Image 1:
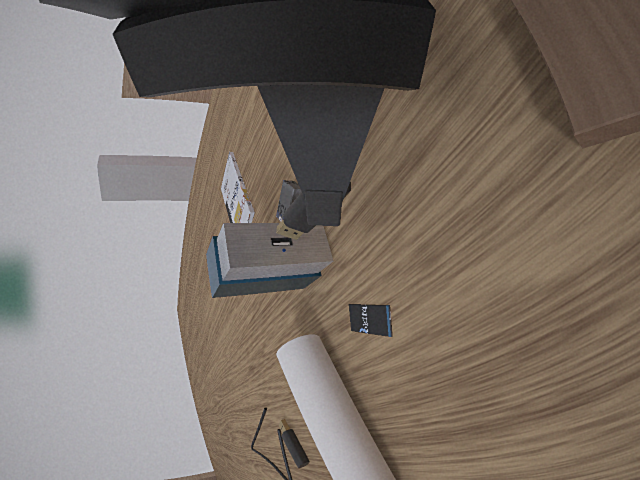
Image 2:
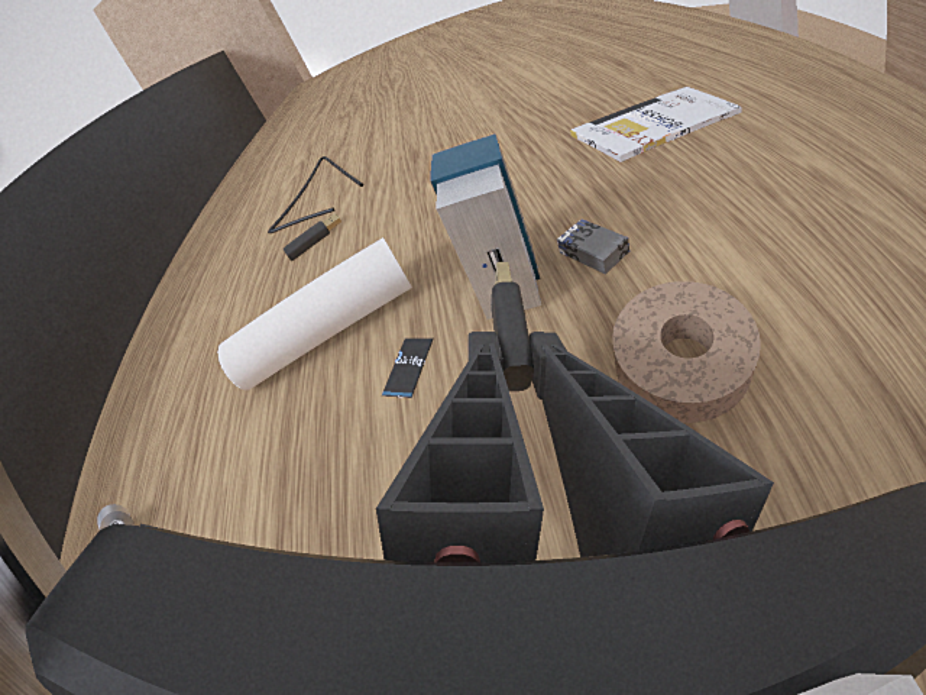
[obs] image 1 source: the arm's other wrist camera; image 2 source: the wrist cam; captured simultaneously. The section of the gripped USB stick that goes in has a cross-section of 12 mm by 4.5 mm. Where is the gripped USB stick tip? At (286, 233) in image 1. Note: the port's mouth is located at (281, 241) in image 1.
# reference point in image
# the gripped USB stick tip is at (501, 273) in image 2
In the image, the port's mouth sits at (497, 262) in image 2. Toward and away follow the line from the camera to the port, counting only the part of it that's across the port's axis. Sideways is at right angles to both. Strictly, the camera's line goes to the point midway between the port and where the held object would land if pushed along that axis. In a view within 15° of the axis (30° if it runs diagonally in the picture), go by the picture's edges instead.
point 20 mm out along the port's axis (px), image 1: (296, 224)
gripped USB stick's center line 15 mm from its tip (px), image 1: (299, 219)
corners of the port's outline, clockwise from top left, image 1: (270, 238), (291, 237), (292, 245), (272, 246)
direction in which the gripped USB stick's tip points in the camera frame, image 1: [-0.50, 0.44, 0.75]
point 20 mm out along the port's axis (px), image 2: (501, 296)
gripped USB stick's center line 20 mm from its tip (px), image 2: (507, 312)
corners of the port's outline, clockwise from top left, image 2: (486, 252), (498, 248), (507, 271), (495, 274)
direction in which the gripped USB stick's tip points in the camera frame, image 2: [-0.05, -0.78, 0.62]
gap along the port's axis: 8.1 mm
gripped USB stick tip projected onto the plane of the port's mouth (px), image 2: (499, 260)
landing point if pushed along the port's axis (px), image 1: (281, 239)

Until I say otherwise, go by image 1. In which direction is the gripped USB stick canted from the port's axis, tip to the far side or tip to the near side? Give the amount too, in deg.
2° to the near side

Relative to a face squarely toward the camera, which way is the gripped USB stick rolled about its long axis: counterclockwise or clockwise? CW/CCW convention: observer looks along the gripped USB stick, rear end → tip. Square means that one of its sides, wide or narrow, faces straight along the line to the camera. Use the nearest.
counterclockwise

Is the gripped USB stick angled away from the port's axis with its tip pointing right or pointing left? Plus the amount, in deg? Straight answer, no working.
2° left

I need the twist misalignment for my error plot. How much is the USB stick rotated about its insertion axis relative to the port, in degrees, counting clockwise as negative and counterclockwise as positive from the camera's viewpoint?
-20°

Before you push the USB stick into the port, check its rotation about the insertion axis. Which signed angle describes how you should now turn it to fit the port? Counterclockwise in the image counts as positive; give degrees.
+20°
